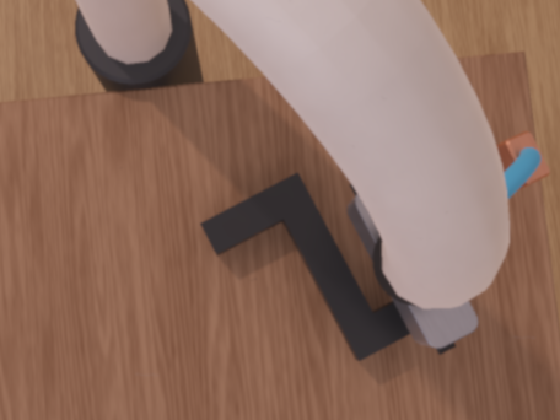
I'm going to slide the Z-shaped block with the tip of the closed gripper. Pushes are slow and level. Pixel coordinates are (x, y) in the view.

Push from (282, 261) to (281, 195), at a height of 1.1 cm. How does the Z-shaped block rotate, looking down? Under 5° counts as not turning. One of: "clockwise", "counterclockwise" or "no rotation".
clockwise
